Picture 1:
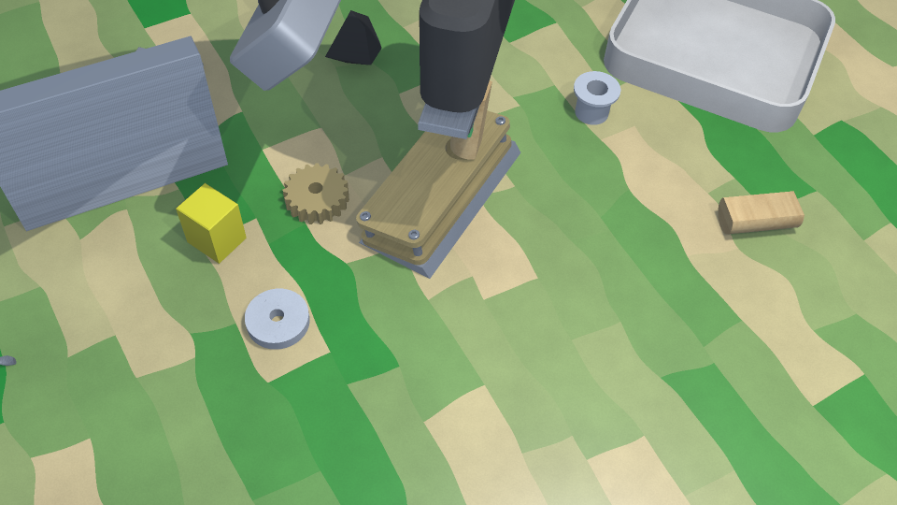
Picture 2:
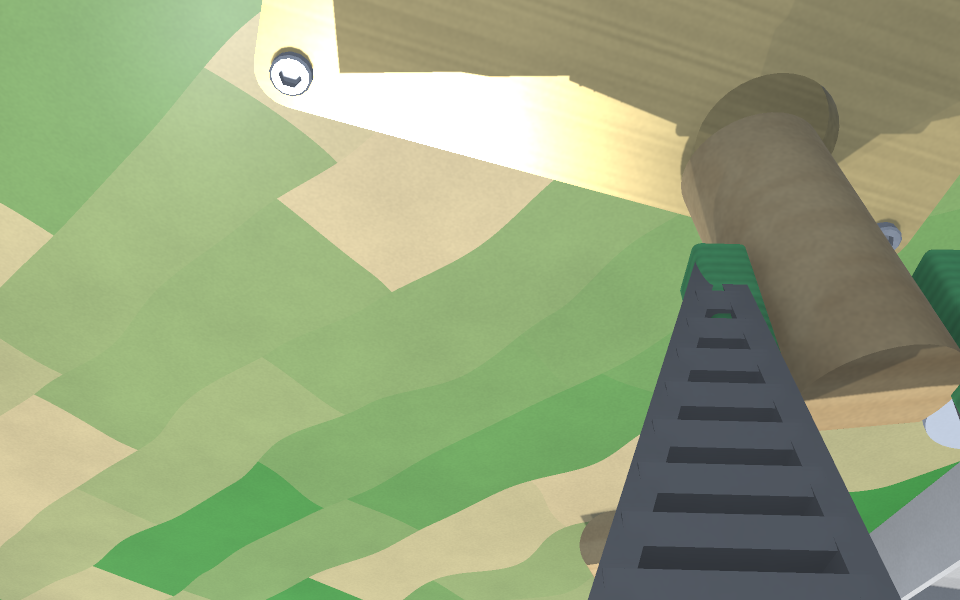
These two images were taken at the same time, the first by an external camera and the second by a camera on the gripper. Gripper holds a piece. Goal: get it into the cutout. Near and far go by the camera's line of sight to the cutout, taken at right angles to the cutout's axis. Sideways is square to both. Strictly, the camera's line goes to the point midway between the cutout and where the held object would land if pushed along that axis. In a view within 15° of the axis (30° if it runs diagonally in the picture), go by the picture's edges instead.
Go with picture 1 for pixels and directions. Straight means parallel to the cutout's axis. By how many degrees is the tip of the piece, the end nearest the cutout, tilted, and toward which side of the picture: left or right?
13° to the left

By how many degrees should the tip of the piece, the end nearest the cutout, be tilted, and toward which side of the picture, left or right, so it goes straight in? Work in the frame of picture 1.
13° to the right

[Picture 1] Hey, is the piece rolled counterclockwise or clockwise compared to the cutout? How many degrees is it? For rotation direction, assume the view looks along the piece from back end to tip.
16° counterclockwise

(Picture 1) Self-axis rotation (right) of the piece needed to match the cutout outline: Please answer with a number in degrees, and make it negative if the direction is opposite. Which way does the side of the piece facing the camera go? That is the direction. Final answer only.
-16

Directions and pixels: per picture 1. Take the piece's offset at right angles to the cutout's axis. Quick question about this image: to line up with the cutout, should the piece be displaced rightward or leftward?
It should be displaced leftward.

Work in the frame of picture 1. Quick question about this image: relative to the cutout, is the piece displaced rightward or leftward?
It's displaced rightward.

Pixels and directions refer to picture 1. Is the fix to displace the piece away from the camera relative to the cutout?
Yes

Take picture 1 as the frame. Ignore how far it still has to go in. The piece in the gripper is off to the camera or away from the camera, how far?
To the camera, 4 mm.
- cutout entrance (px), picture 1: (463, 146)
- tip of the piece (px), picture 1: (468, 147)
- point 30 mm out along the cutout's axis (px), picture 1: (458, 108)
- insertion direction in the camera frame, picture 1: [0.12, 0.64, 0.76]
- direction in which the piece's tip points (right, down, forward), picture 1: [-0.11, 0.67, 0.74]
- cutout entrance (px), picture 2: (766, 142)
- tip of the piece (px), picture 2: (749, 170)
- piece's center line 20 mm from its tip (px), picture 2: (799, 262)
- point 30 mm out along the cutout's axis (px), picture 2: (843, 247)
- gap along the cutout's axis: 2 mm
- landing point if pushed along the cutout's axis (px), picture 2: (745, 163)
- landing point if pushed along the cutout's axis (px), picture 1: (468, 149)
